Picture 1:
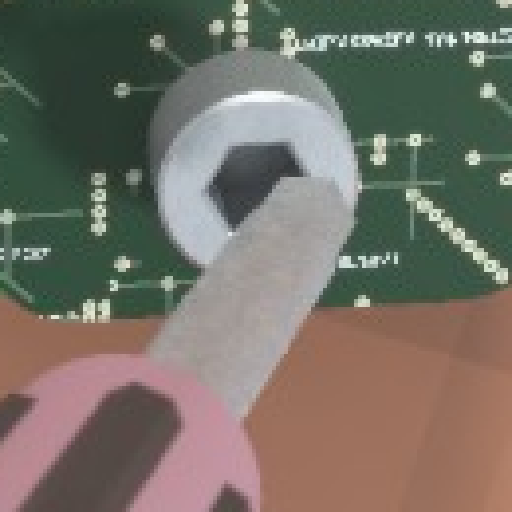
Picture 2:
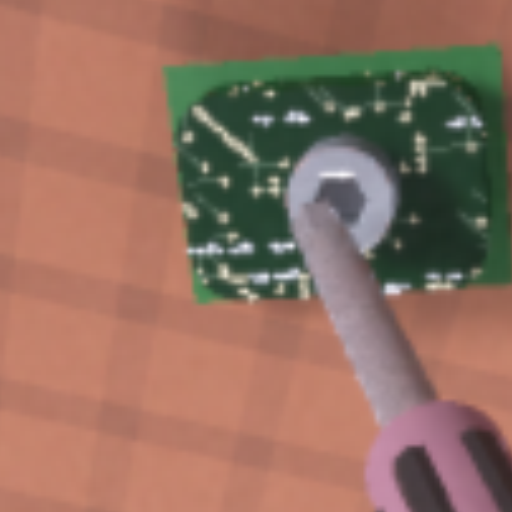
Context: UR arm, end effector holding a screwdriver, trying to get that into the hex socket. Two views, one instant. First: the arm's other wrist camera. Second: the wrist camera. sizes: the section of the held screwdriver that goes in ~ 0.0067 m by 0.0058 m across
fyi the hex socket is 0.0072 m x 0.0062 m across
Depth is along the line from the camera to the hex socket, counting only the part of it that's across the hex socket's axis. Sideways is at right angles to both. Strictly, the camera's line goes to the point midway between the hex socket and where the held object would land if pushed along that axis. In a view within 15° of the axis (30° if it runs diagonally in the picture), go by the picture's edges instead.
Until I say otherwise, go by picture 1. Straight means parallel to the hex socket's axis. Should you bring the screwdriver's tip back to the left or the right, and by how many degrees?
The left, 11°

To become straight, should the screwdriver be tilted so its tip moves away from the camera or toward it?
It should be tilted so its tip moves toward the camera.

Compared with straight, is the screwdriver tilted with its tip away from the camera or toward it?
It's tilted with its tip away from the camera.

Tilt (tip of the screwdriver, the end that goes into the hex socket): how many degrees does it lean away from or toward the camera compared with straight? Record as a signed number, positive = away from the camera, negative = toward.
15°

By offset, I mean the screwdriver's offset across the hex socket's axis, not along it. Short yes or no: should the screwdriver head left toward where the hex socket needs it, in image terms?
Yes

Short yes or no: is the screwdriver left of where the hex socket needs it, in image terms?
No

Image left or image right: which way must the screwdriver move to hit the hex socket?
Image left
